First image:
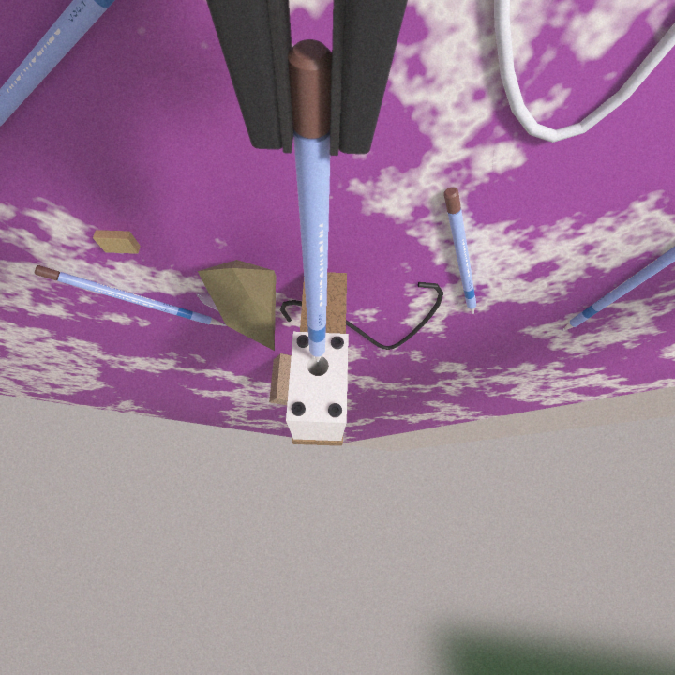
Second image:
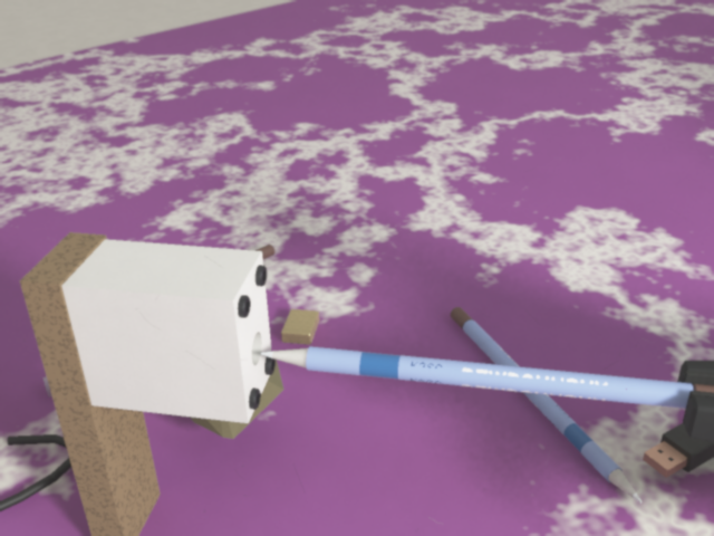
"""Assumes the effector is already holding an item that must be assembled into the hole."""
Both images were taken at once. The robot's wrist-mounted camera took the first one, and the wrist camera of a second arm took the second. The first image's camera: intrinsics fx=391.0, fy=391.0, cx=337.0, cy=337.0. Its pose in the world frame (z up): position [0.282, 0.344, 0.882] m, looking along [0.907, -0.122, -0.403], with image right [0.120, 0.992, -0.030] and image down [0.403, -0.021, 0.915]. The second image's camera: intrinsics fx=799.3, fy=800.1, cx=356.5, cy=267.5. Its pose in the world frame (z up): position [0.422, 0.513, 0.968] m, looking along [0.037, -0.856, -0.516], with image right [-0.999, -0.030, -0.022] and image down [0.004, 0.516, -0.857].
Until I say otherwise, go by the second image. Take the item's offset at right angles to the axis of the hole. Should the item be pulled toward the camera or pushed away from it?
pulled
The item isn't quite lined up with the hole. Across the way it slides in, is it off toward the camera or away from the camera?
away
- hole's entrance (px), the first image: (318, 365)
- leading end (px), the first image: (317, 361)
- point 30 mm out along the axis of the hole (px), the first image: (317, 342)
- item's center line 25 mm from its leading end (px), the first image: (317, 341)
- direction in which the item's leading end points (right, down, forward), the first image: [-0.04, 0.40, 0.91]
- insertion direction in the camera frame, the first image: [-0.04, 0.40, 0.91]
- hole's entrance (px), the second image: (256, 348)
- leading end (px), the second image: (261, 353)
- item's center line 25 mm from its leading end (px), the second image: (338, 361)
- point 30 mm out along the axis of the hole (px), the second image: (349, 357)
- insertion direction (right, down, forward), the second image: [-0.98, -0.08, 0.17]
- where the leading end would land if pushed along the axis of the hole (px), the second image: (257, 353)
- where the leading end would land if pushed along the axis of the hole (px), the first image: (317, 362)
